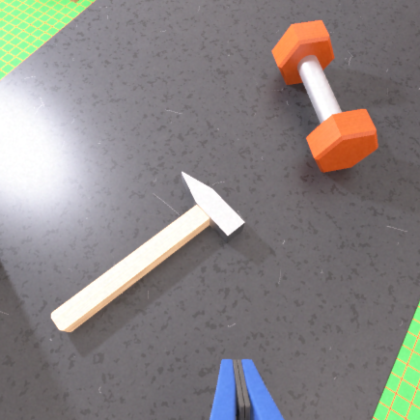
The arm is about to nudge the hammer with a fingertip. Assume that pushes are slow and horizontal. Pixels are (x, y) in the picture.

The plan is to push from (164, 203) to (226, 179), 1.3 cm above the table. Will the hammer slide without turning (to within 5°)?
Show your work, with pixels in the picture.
In the picture, it goes mostly right.
The center of mass is at (204, 215).
The push's line passes above the center of mass.
Pushing right, above the center of mass, turns it clockwise.
Answer: No.
